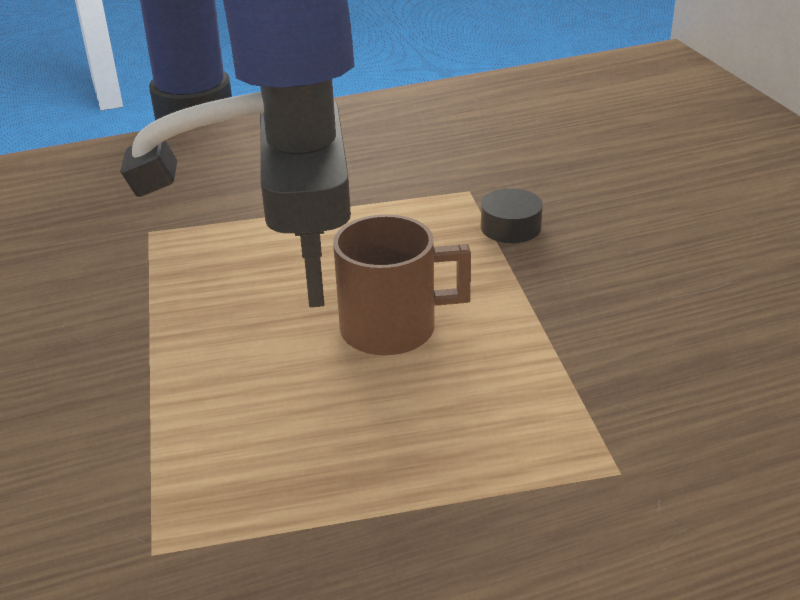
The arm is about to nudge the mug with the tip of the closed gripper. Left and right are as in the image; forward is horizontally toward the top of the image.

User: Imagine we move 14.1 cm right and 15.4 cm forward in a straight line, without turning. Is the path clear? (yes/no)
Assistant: no
